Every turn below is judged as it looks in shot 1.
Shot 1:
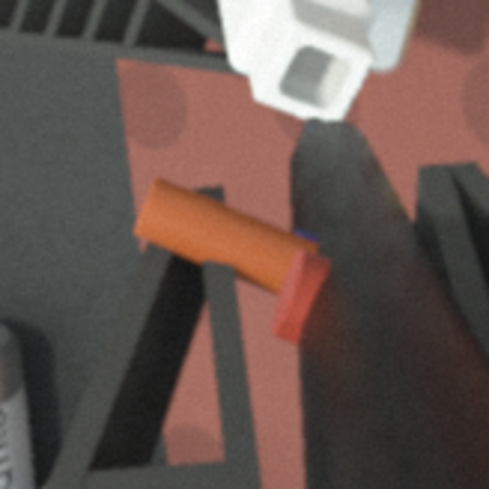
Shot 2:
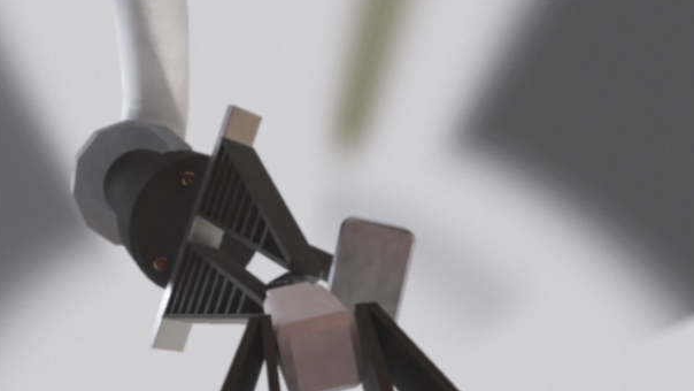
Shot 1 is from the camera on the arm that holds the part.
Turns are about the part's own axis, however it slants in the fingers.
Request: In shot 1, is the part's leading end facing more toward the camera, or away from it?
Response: away
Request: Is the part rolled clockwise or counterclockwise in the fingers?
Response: clockwise
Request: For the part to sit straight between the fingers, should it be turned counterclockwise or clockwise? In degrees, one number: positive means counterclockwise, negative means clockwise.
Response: 28
